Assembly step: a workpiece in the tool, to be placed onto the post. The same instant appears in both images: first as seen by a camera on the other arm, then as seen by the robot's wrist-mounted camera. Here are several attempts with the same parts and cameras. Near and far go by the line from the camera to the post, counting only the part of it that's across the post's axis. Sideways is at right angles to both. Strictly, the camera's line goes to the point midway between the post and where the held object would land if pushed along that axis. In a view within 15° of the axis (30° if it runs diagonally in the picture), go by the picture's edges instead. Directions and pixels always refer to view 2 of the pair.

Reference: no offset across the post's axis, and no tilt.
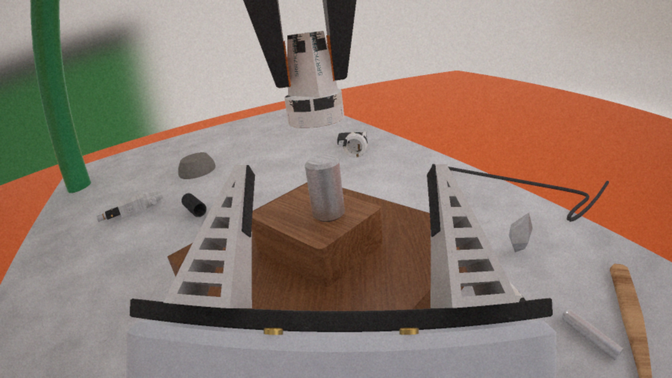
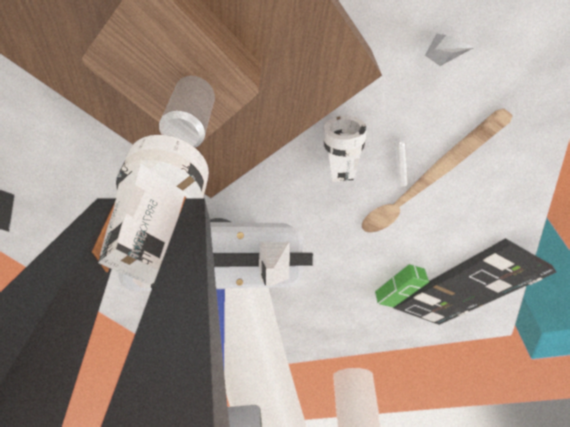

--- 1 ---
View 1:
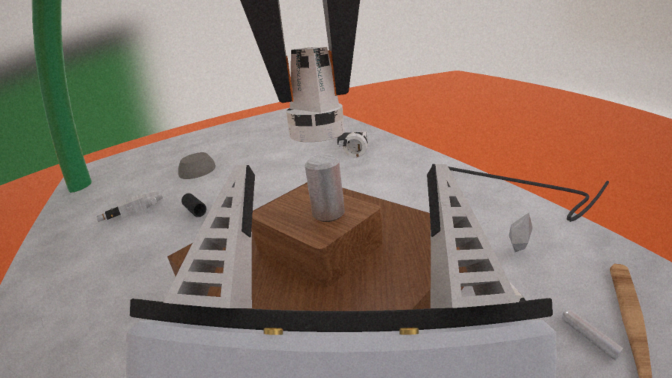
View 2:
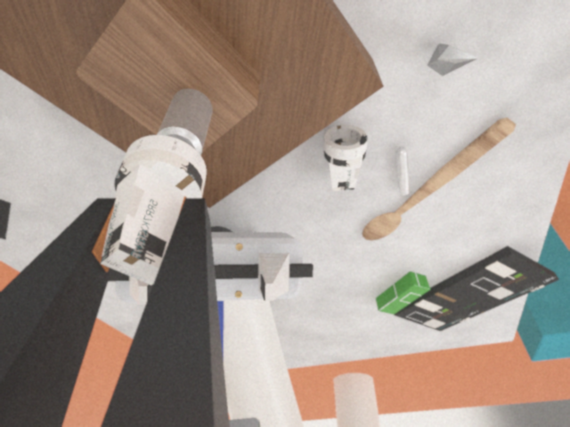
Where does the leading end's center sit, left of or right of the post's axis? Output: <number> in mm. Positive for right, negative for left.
-1.5
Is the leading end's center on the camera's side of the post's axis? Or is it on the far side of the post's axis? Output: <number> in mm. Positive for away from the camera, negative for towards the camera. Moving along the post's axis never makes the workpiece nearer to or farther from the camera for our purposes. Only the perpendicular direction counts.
-1.7
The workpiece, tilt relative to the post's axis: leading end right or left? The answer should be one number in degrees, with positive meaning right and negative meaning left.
-2
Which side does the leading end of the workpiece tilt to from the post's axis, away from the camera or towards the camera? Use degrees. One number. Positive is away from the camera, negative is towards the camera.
+1
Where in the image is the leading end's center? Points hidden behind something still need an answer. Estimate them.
(167, 167)

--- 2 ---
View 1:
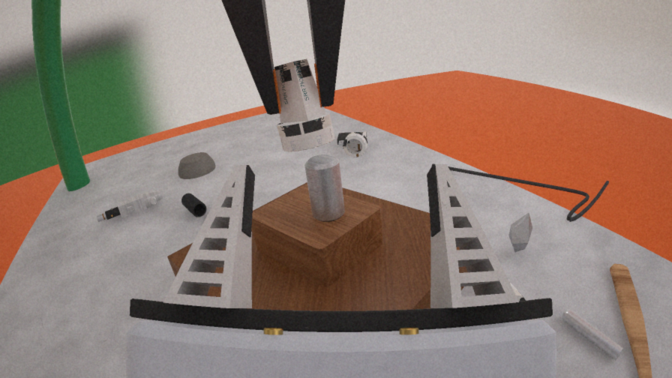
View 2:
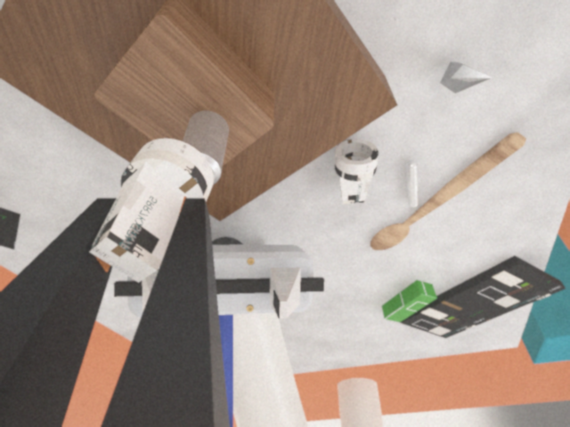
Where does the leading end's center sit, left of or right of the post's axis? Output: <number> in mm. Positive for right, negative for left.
-7.6
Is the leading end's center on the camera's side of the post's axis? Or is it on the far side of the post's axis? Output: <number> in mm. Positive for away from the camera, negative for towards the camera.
-4.1
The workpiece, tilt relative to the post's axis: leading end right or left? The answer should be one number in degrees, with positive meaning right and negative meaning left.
+7
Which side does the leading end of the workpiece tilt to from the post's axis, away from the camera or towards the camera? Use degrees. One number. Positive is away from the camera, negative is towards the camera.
+5
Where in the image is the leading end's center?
(175, 172)
